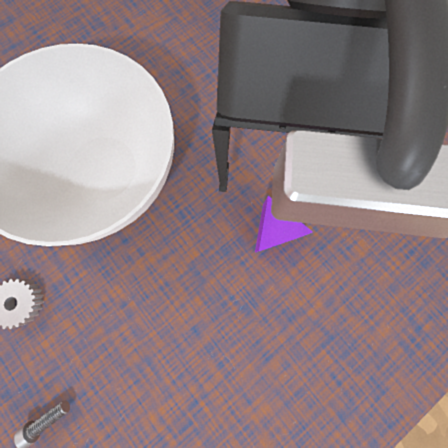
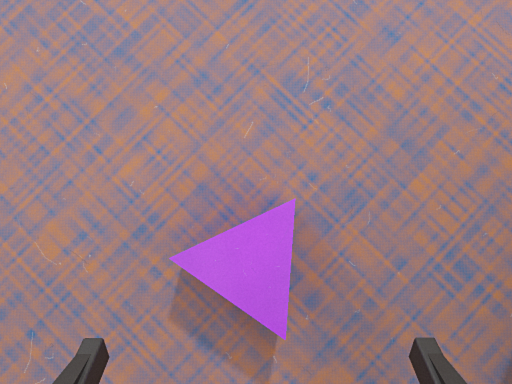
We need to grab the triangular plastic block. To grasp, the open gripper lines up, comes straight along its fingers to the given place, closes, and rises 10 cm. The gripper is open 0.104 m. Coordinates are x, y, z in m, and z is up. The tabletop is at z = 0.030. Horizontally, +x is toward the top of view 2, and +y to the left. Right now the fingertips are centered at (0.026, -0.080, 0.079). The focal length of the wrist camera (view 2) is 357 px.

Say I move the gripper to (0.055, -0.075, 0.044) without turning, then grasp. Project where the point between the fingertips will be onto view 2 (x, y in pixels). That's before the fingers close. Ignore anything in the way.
(245, 254)

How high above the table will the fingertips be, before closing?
0.014 m

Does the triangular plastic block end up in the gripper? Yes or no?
Yes

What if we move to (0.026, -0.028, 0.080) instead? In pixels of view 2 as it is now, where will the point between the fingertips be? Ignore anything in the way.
(104, 348)

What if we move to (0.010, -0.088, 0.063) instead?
(279, 378)

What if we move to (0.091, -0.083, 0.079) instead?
(264, 159)

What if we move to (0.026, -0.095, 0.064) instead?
(295, 333)

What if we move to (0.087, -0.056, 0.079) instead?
(189, 172)
